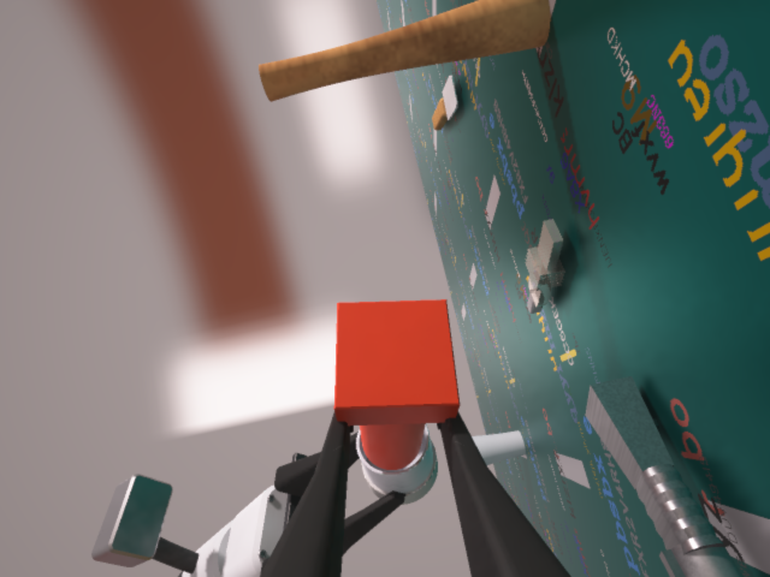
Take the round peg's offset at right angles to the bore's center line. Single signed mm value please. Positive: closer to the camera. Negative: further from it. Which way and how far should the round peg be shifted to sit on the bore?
-3.2
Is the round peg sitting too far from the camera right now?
No
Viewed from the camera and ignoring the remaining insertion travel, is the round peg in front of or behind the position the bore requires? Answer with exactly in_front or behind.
in_front
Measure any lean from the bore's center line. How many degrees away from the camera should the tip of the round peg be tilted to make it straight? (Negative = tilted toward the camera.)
-14°
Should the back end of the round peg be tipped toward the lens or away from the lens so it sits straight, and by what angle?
Away from the lens, 14°
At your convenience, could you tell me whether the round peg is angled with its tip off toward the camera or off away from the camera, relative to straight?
Away
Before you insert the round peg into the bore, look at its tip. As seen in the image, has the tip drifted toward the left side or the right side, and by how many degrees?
The left side, 5 degrees
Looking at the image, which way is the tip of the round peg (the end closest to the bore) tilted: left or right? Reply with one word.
left
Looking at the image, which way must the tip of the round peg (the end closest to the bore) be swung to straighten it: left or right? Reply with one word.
right
